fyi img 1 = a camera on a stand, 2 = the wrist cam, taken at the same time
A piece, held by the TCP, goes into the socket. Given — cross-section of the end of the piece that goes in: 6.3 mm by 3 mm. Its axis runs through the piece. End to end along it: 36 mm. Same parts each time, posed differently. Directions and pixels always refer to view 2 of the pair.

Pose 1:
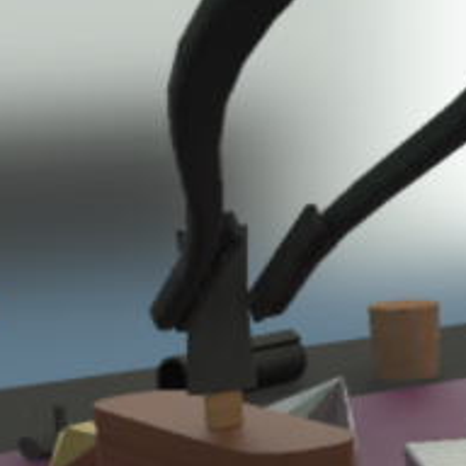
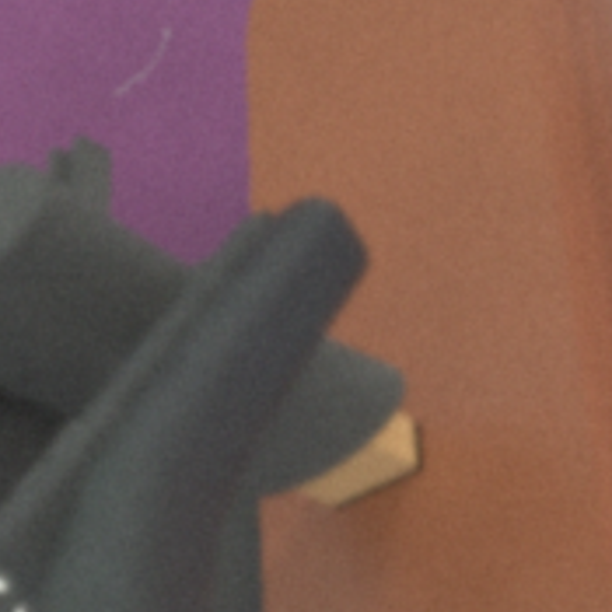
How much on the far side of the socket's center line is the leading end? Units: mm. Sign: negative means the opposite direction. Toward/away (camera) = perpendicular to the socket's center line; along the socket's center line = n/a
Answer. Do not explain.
0.0
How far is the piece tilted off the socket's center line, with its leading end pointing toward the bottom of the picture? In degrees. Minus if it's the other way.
0
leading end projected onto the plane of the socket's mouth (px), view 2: [378, 465]

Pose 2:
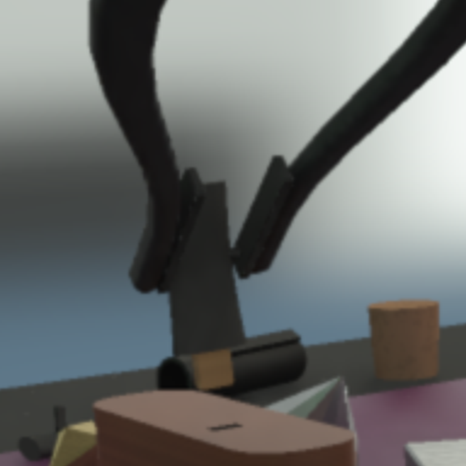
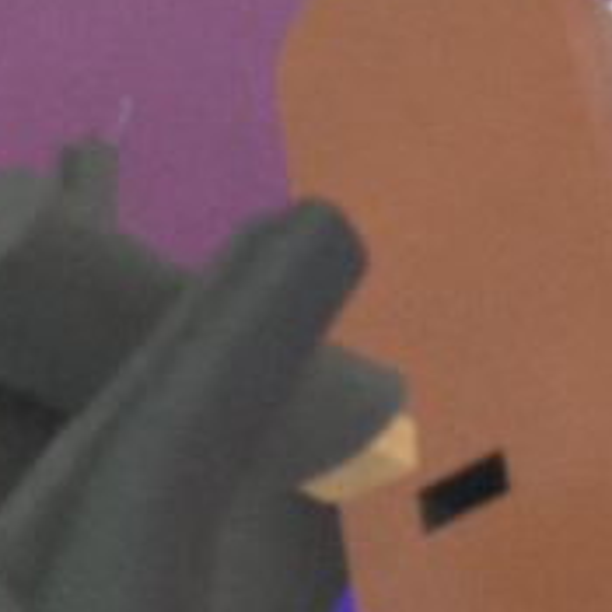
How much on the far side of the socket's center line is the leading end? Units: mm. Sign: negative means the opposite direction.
0.9
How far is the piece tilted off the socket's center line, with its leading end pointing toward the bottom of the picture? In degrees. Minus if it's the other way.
-2
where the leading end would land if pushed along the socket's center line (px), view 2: [443, 502]

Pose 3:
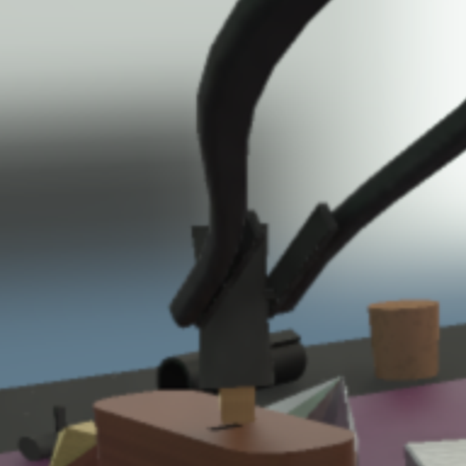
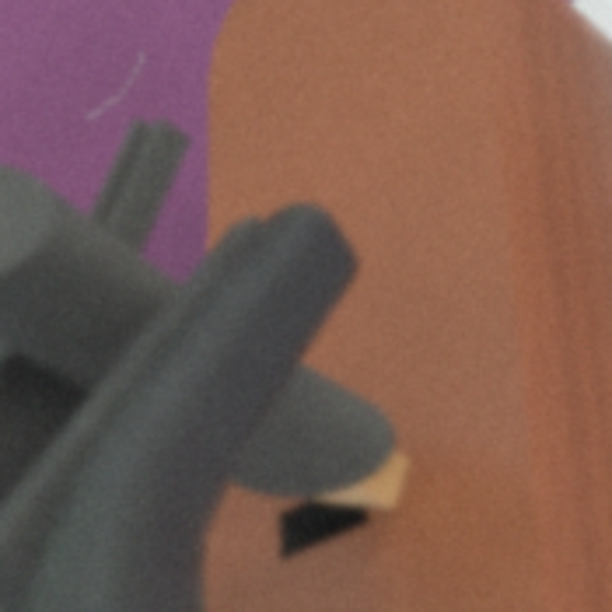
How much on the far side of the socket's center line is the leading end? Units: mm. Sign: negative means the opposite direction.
-1.9
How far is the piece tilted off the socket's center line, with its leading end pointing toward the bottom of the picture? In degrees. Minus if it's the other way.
3
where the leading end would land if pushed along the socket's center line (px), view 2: [367, 483]
